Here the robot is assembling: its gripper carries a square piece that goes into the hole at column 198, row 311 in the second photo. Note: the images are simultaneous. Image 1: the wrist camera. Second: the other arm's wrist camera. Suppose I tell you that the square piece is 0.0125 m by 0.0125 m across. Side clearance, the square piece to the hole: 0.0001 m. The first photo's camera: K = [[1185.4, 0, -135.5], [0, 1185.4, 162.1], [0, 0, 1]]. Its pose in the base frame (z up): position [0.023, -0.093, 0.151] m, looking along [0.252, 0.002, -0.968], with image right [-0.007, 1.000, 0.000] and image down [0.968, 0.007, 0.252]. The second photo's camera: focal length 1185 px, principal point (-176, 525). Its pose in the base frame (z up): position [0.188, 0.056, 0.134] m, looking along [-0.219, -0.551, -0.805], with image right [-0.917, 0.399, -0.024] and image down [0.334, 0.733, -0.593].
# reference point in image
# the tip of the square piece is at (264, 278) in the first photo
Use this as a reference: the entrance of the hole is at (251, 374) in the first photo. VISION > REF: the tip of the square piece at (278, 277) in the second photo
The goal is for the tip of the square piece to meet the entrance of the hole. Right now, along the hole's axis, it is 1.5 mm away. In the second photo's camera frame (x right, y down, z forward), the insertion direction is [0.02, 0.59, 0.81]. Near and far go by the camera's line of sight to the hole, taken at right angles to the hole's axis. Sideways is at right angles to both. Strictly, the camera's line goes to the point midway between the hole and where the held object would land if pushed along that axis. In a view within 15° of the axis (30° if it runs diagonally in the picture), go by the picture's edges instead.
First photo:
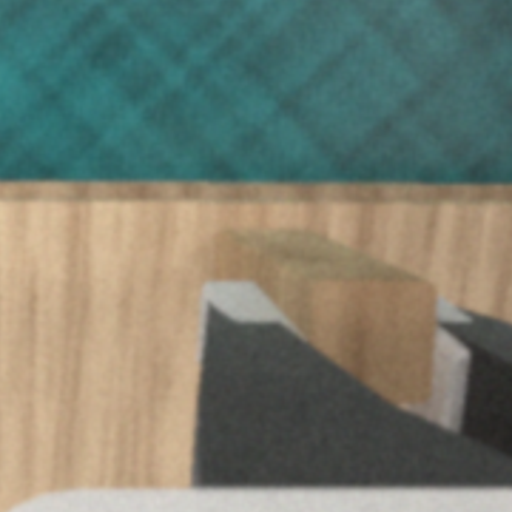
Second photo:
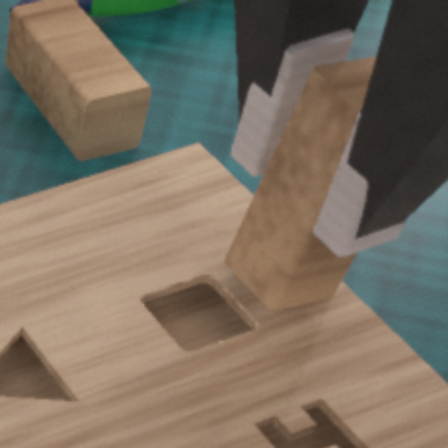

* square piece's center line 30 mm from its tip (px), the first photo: (366, 339)
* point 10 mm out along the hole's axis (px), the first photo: (277, 409)
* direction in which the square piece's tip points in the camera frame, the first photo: [-0.01, -0.11, 0.99]
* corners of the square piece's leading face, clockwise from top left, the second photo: (220, 259), (285, 245), (336, 296), (271, 311)
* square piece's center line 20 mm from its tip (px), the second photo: (337, 162)
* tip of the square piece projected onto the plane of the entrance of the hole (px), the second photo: (275, 284)
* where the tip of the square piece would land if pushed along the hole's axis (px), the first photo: (260, 274)

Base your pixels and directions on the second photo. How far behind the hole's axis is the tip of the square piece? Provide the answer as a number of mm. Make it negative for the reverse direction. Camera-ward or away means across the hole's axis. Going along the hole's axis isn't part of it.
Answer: +10

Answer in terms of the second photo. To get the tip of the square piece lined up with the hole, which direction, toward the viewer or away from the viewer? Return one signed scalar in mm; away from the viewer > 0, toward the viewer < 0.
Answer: -10

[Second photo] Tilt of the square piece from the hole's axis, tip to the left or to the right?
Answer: left

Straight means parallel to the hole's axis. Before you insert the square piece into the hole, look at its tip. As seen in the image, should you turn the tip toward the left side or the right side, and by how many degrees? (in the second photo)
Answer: The right side, 6 degrees

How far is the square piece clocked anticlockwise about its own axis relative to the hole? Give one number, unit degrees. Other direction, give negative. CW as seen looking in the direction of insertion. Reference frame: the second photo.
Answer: 0

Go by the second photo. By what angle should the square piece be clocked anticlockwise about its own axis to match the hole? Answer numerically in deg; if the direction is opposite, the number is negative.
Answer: 0

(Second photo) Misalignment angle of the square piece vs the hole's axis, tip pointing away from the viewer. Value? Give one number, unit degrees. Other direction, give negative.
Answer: -6

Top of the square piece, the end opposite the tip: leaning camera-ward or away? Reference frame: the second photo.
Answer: Away

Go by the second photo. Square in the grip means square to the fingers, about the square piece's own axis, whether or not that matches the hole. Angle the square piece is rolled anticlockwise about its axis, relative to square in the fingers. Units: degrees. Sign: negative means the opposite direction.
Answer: 0

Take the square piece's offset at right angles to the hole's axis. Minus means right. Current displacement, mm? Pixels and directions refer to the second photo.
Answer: -9 mm
